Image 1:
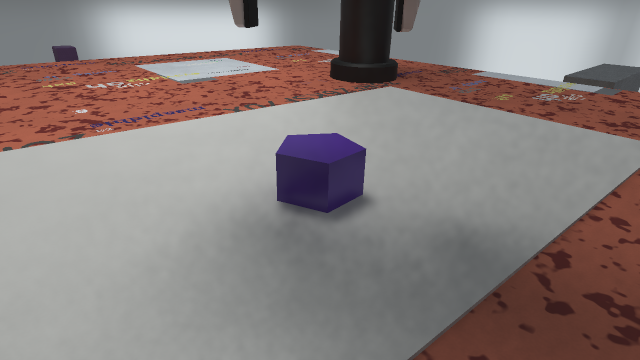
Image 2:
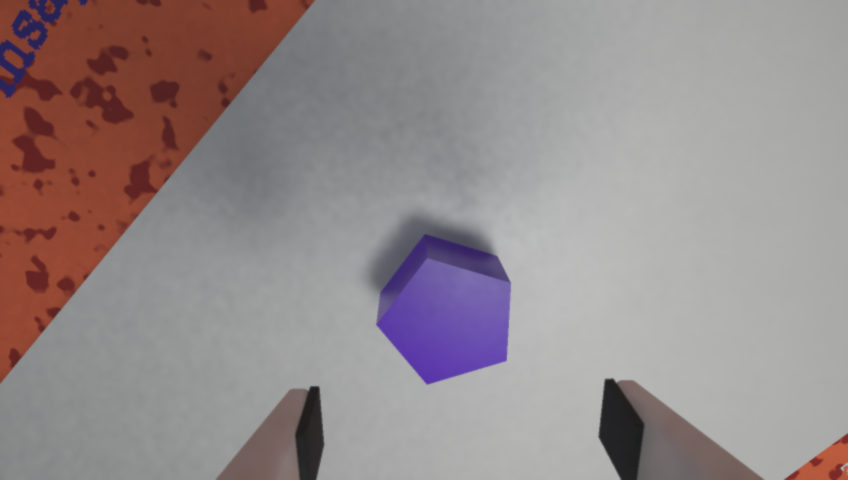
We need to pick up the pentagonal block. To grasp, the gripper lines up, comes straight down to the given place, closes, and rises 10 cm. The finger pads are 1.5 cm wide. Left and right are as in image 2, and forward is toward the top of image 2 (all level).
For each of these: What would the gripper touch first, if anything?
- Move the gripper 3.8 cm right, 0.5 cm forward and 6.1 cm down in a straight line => The pentagonal block
